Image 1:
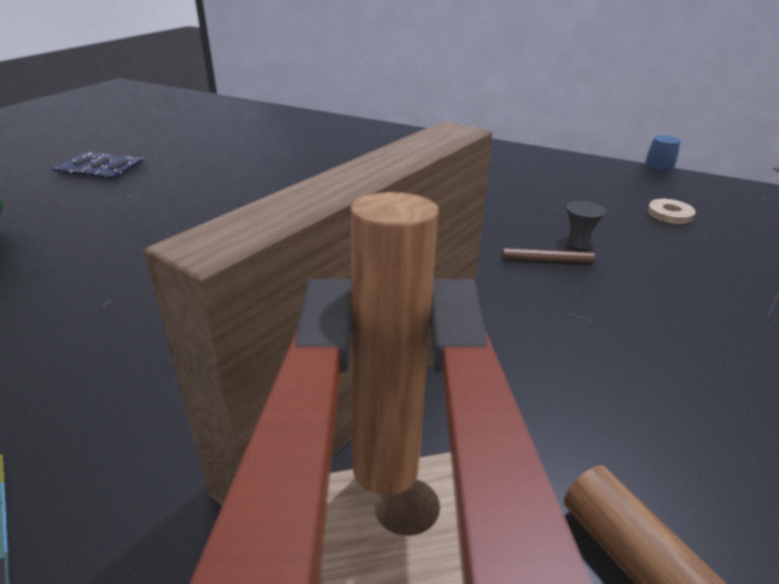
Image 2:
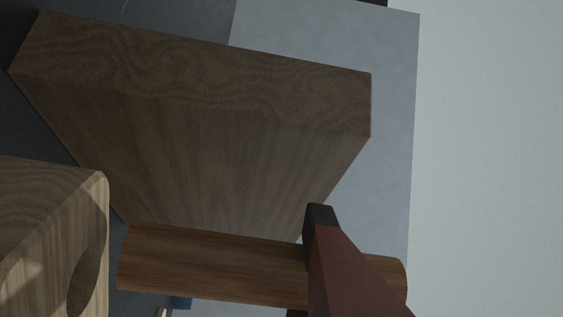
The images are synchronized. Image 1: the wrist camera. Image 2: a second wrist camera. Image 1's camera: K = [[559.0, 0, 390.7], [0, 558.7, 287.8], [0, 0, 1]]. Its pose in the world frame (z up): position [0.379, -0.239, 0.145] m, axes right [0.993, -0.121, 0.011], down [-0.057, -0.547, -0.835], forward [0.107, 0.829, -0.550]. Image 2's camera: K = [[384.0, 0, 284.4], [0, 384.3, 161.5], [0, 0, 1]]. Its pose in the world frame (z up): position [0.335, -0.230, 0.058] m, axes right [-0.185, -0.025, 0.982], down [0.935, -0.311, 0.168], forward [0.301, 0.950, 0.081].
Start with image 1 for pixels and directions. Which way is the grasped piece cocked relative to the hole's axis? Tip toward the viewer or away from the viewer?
toward
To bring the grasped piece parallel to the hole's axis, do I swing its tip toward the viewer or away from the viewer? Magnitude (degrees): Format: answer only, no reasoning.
4° away
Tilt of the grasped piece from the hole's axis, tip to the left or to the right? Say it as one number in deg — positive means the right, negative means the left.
-1
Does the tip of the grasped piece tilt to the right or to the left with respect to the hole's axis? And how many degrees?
1° left
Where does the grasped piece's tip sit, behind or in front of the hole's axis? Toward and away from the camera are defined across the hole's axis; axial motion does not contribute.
behind
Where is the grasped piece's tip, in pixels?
x=385, y=468
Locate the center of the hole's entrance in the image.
x=406, y=505
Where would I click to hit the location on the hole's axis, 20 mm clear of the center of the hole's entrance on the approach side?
x=409, y=450
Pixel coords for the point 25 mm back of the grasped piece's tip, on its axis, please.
x=388, y=388
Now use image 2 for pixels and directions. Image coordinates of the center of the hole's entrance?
x=84, y=280
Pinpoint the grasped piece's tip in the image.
x=127, y=254
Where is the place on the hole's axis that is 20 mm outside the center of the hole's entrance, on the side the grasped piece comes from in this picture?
x=173, y=293
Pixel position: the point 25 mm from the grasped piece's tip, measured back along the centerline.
x=231, y=267
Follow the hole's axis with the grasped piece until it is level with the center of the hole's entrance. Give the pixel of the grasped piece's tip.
x=96, y=249
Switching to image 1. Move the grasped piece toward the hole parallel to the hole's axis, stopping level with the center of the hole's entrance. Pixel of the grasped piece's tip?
x=385, y=487
